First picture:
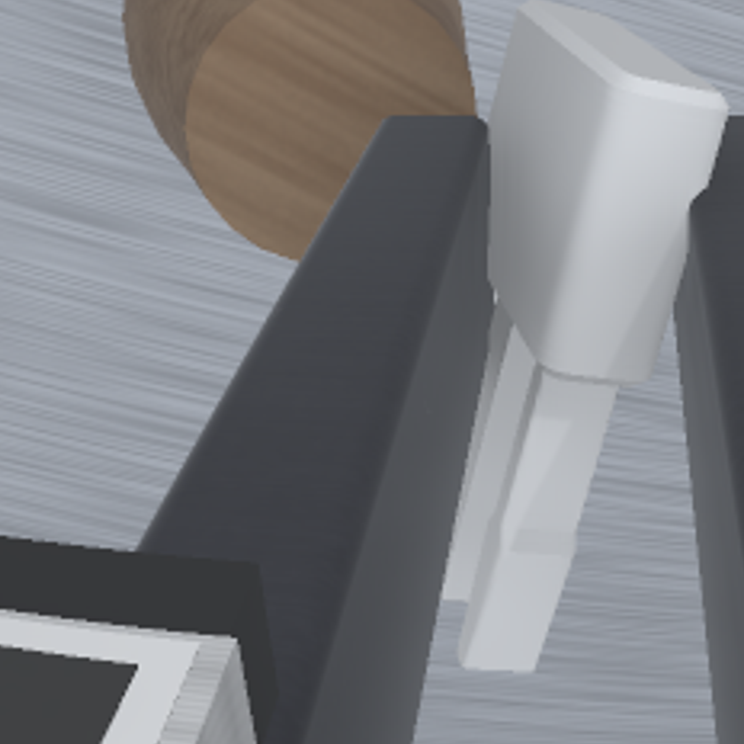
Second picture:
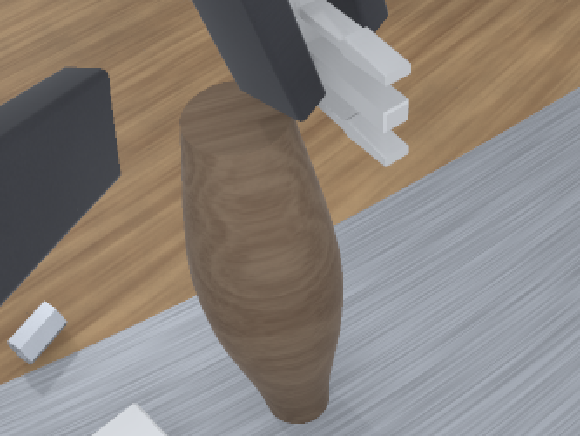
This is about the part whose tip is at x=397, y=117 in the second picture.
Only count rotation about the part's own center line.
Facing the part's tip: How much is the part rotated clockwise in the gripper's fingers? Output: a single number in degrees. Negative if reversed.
18
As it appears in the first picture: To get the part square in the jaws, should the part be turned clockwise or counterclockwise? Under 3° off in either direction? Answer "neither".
Clockwise
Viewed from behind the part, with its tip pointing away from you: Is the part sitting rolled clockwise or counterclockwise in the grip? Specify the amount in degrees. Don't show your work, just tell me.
Counterclockwise, 18°
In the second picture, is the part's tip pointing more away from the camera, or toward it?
Toward
